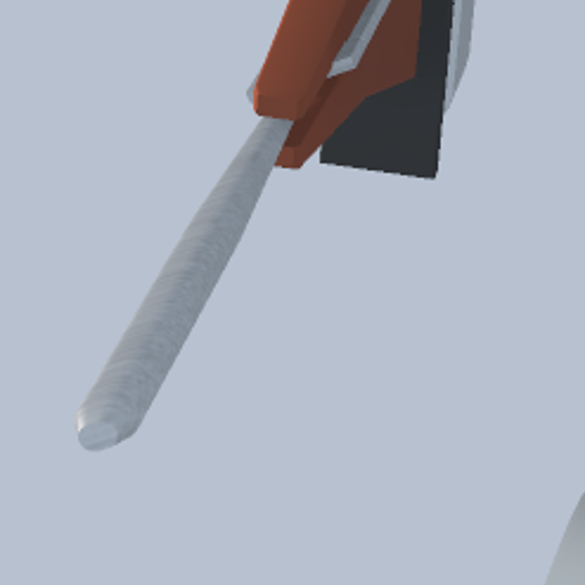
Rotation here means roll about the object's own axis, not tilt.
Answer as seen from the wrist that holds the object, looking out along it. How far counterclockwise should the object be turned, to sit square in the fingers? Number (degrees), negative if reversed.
28
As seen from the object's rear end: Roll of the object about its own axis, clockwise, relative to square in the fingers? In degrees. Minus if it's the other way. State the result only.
28
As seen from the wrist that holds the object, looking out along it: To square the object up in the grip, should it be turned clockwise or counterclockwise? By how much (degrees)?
Counterclockwise, 28°
